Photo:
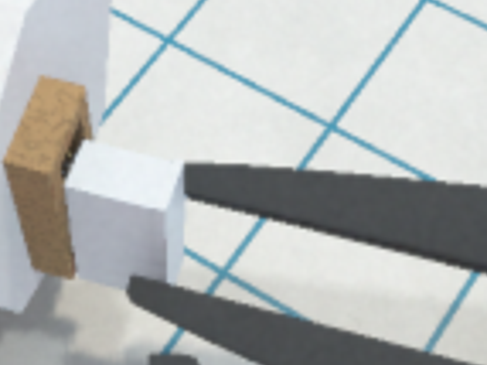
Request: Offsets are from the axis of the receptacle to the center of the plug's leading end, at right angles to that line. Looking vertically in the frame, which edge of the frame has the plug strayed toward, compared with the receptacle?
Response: The bottom edge

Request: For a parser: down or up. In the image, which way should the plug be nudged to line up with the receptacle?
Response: up
